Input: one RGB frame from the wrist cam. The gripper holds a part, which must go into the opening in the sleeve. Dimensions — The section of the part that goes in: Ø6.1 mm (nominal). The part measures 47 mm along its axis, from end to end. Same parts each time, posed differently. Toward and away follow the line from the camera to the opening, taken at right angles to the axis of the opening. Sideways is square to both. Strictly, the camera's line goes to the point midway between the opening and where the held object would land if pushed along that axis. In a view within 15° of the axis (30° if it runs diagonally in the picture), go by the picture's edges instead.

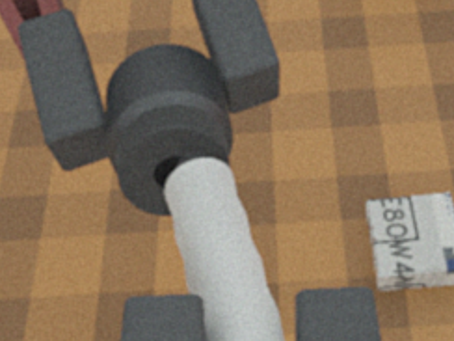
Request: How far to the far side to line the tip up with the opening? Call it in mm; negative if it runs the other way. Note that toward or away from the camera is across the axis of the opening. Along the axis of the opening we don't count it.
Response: 2

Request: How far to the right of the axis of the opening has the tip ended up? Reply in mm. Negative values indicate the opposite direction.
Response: 3

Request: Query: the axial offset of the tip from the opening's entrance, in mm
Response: 2

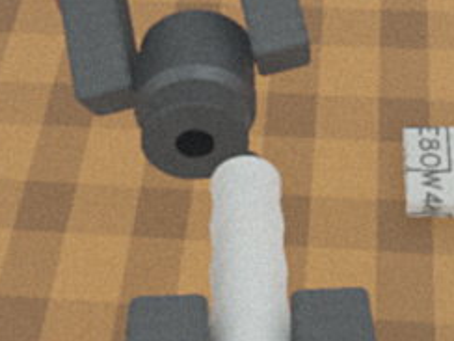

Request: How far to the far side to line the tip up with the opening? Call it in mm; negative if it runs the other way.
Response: 2

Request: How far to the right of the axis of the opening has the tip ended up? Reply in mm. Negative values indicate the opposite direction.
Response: 8

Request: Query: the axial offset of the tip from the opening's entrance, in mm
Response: 7

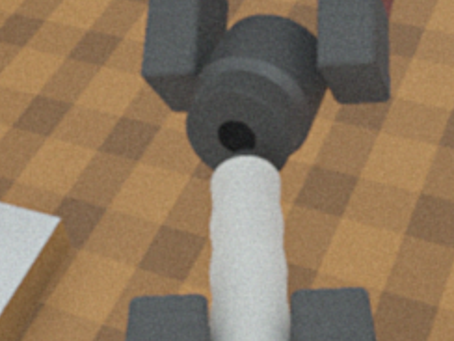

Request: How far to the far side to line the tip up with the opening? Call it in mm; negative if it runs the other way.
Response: -1

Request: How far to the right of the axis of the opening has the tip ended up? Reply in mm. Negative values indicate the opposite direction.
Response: 3

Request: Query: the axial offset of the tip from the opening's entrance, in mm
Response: 3

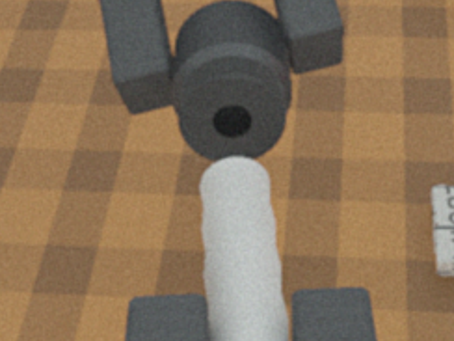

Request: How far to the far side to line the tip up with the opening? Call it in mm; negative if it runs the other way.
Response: -2

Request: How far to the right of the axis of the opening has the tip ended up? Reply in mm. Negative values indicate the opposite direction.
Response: 0

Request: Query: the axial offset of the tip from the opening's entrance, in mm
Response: 9

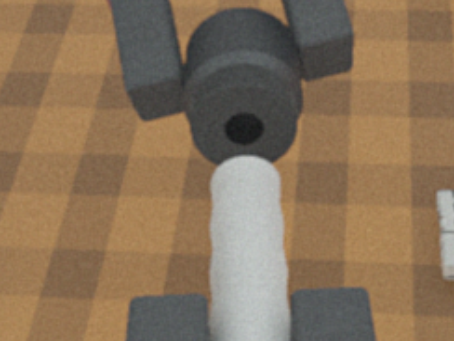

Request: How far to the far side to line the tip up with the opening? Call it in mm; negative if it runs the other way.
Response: 0

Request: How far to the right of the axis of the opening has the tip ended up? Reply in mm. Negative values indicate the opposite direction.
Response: 0

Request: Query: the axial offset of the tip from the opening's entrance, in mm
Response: 9
